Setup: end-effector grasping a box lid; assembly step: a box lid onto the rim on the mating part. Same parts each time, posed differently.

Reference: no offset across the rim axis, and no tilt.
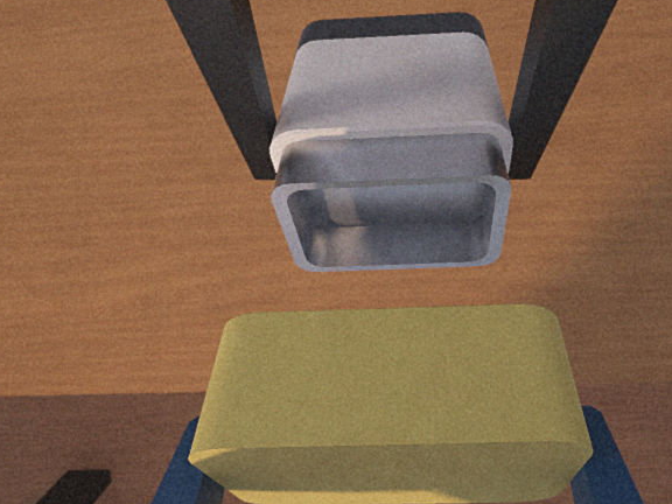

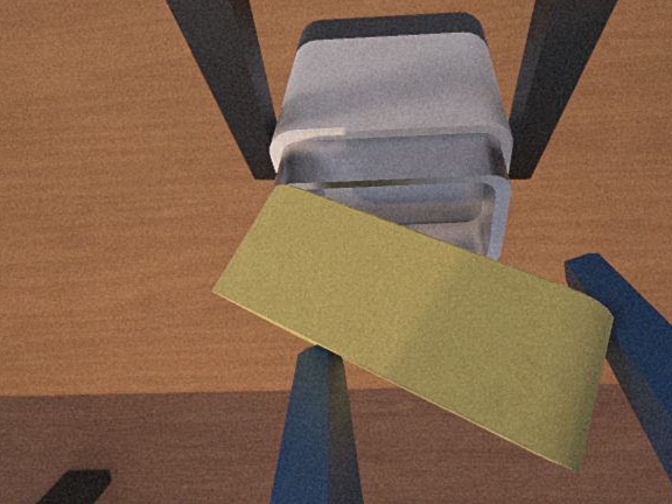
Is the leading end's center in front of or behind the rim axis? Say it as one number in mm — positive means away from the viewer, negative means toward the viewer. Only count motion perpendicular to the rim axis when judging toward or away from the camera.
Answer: -13.3
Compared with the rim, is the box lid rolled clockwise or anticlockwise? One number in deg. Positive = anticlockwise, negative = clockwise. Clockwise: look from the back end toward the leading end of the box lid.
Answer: +2
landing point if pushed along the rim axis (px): [426, 185]
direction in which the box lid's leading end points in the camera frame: [0.41, -0.82, 0.41]
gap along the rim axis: 18.6 mm

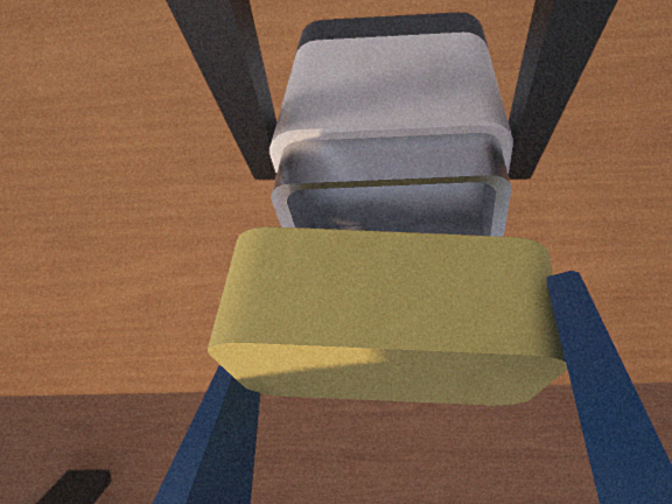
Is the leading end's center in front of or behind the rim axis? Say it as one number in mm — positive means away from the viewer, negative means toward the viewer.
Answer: -4.3
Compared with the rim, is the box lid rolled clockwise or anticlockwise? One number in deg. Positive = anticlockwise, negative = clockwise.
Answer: -5
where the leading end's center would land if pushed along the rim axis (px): [392, 216]
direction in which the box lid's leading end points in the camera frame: [0.04, -0.79, 0.61]
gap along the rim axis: 14.0 mm

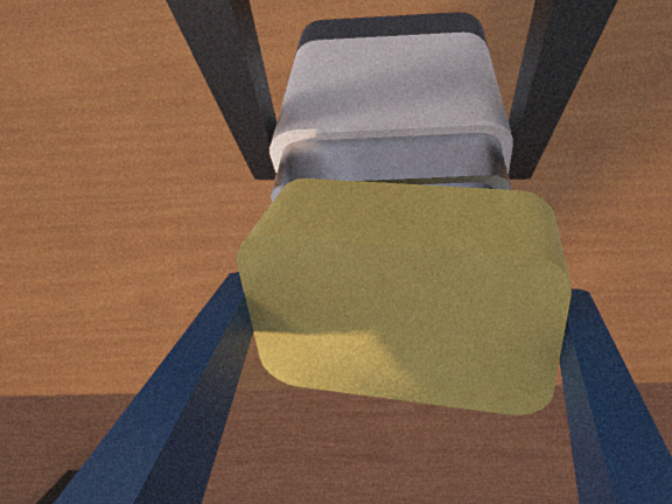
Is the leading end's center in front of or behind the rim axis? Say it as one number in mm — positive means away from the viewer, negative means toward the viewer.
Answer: -2.2
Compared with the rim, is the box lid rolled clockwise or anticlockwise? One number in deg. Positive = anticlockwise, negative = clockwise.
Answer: 0
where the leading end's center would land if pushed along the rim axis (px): [410, 222]
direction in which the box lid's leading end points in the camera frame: [0.17, -0.46, 0.87]
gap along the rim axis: 9.2 mm

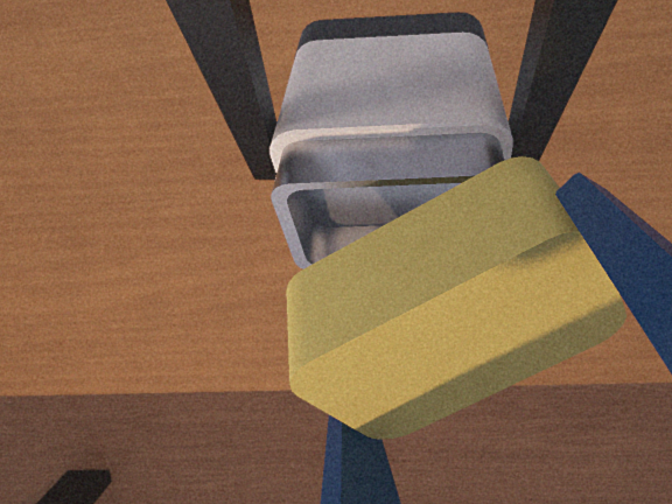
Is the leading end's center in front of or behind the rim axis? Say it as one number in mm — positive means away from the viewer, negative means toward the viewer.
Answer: -2.1
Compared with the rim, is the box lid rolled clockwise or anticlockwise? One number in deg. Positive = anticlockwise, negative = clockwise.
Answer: +24
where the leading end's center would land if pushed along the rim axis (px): [434, 221]
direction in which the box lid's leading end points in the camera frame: [-0.21, -0.58, 0.78]
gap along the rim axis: 11.3 mm

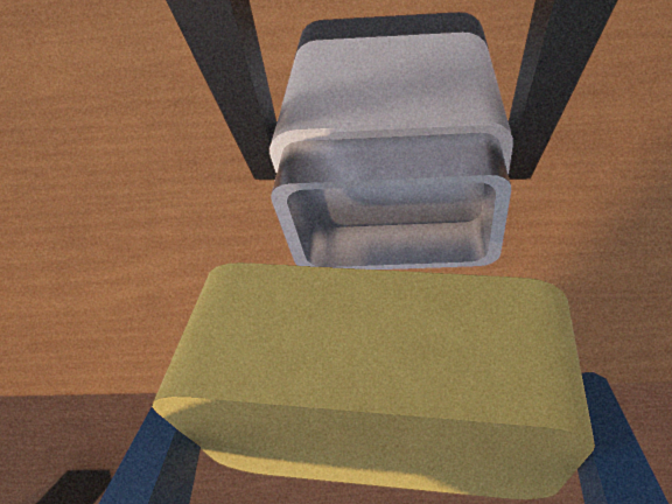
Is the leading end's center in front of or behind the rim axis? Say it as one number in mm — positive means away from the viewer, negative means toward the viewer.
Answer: -8.7
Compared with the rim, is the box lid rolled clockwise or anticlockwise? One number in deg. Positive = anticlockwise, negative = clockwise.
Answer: 0
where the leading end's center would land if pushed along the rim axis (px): [388, 202]
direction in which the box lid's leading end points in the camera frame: [0.09, -0.69, 0.71]
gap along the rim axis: 26.0 mm

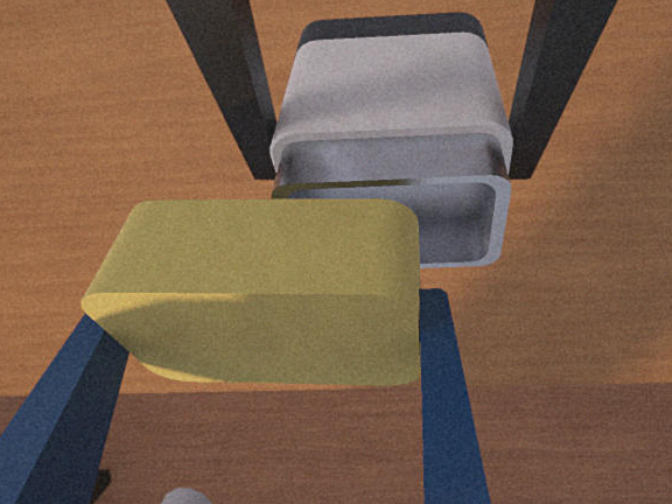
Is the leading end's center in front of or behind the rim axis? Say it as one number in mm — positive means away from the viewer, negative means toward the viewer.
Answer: -0.5
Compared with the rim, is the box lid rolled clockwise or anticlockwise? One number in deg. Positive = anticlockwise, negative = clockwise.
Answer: 0
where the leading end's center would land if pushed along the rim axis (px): [294, 219]
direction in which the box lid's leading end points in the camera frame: [0.04, -0.70, 0.71]
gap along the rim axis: 8.8 mm

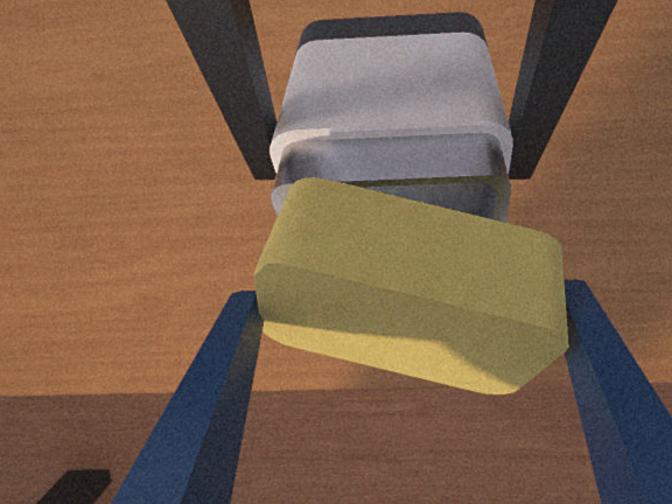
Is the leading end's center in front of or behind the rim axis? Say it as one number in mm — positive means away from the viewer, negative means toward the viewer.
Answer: -0.4
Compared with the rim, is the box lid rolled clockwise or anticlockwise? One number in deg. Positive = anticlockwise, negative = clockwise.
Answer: -13
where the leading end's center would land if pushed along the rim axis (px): [412, 227]
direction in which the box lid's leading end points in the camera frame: [0.18, -0.72, 0.67]
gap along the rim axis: 6.4 mm
